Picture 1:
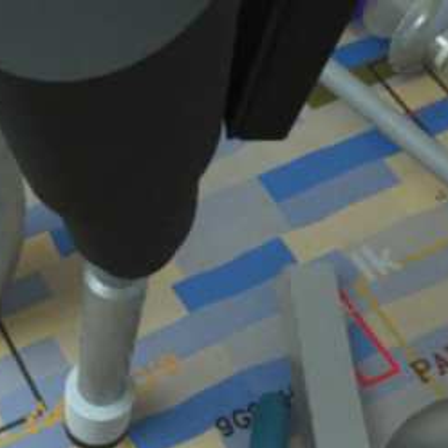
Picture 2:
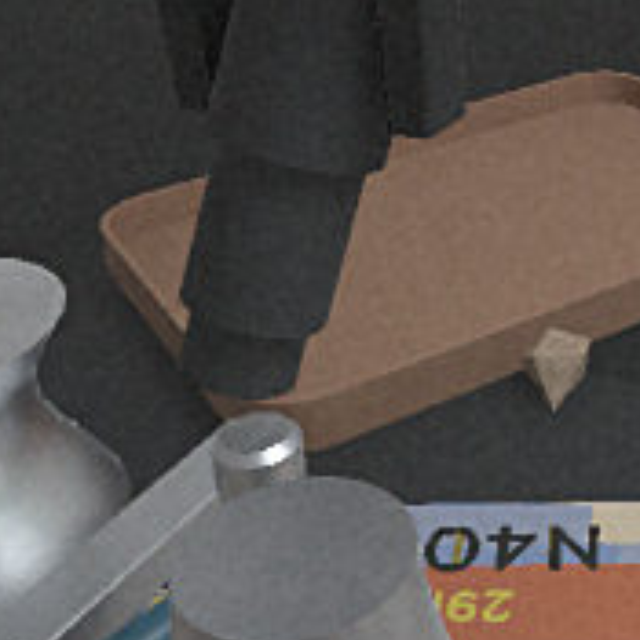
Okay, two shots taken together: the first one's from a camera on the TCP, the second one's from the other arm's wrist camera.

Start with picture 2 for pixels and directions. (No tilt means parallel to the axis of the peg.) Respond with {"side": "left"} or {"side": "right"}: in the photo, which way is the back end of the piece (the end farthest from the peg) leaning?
{"side": "right"}
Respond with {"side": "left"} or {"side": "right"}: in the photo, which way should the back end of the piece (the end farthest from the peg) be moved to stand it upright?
{"side": "left"}
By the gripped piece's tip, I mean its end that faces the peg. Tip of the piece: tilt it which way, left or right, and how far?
20° to the right
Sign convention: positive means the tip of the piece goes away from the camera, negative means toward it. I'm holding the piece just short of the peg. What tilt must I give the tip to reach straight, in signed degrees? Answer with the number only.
6
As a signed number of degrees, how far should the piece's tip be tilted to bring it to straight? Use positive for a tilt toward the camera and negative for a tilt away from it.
-6°
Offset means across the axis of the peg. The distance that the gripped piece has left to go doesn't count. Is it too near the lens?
No
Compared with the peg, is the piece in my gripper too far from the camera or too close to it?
It's too far from the camera.
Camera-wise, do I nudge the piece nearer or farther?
nearer
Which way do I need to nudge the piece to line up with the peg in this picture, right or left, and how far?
Right, 2 mm
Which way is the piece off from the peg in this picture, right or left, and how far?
Left, 2 mm
